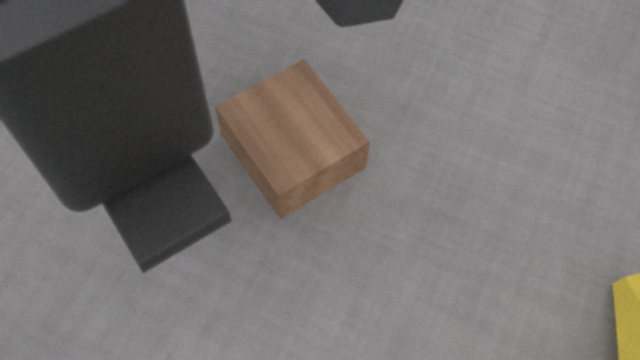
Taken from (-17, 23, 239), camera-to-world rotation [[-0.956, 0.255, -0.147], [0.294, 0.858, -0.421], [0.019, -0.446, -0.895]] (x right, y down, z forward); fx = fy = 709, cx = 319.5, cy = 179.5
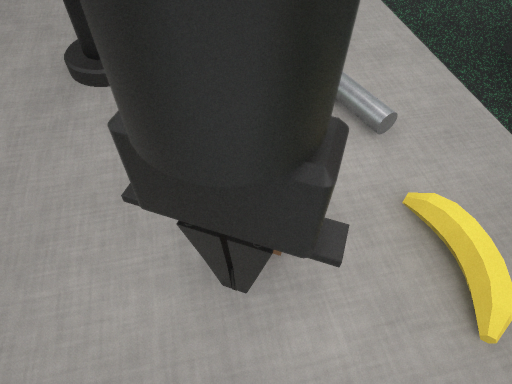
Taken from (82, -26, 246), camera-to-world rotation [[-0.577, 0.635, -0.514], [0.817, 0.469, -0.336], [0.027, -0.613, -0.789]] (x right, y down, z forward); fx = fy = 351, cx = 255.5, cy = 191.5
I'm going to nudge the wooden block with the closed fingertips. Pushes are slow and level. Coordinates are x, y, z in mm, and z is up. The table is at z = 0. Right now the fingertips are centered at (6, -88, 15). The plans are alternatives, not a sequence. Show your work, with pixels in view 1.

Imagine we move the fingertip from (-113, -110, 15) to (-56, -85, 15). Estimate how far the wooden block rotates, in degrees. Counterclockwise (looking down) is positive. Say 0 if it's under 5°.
Center of mass: (292, 138)
Path: (445, 78) to (321, 173)
Looking along the push, its line passes 20 mm left of the center of mass.
Pushing on the left turns it clockwise.
Answer: -33

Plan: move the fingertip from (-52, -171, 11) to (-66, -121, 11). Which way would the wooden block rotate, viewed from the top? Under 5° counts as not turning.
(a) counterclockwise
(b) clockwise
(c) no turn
Center of mass: (292, 138)
Path: (252, 2) to (319, 91)
Looking along the push, its line passes 20 mm left of the center of mass.
Pushing on the left turns it clockwise.
Answer: b
